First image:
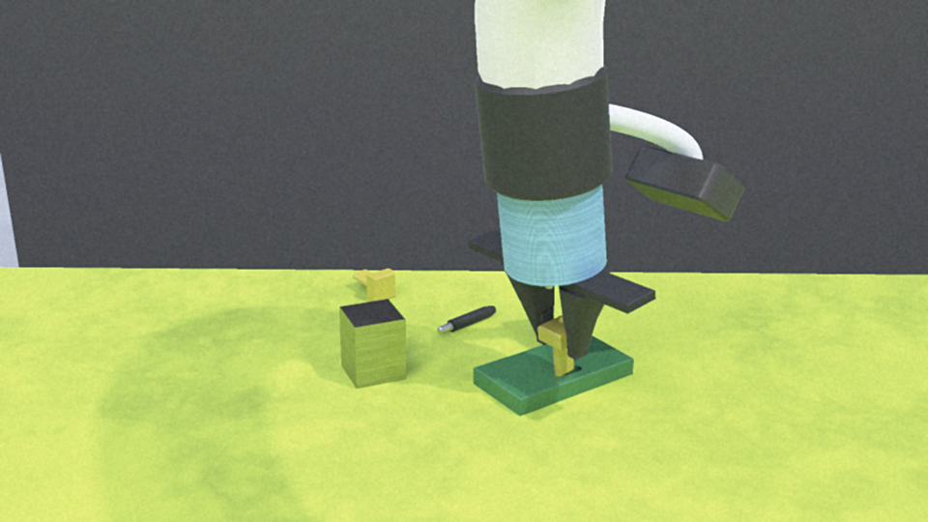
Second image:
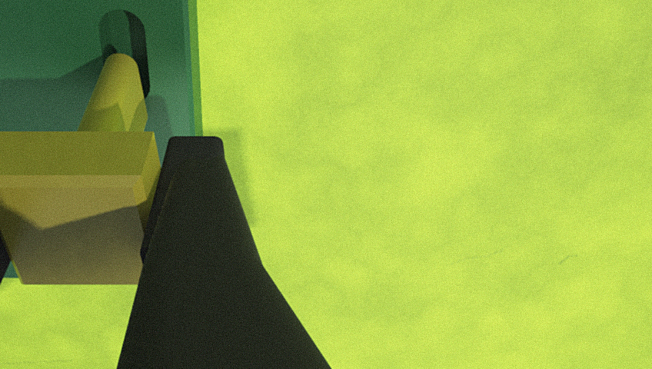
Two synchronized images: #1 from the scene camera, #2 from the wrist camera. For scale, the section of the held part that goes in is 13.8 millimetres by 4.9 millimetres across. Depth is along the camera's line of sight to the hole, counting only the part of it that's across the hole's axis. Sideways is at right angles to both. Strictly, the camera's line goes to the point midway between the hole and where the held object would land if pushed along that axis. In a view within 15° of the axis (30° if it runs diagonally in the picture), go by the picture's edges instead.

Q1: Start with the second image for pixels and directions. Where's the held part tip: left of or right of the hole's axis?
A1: Right
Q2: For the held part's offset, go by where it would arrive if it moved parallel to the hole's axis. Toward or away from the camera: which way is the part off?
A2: Away from the camera
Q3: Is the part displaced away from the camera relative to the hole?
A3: Yes
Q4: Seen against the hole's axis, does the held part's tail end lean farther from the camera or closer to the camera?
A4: Farther
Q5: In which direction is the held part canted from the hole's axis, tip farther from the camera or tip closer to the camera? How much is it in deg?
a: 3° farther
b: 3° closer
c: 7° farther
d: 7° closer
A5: d
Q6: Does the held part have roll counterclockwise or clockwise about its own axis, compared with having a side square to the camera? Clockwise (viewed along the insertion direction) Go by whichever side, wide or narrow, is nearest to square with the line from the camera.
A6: Counterclockwise
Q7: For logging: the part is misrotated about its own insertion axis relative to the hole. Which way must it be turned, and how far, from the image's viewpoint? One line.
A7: clockwise 3 degrees
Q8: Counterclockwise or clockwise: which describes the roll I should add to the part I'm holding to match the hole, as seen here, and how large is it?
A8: Clockwise, 3°.
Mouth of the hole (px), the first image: (570, 370)
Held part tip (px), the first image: (564, 371)
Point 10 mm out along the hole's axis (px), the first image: (571, 355)
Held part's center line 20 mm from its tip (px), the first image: (562, 342)
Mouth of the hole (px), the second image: (125, 58)
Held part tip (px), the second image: (127, 91)
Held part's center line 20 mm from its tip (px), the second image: (97, 176)
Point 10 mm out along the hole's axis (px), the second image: (112, 89)
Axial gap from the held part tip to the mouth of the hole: 1.0 mm
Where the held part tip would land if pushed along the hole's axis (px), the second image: (128, 88)
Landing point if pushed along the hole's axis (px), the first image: (564, 372)
